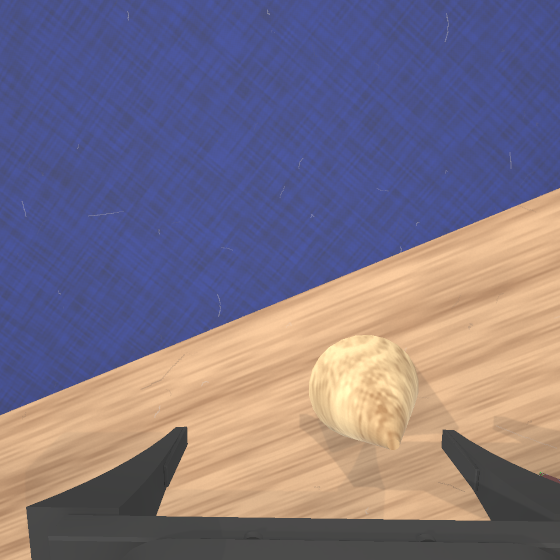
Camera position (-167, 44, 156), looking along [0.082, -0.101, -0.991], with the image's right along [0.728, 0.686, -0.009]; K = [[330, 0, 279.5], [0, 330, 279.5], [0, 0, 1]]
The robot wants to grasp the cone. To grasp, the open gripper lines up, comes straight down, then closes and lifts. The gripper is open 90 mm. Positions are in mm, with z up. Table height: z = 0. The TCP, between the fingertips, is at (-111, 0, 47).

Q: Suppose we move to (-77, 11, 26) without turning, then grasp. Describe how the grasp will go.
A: It slips out as the fingers close.
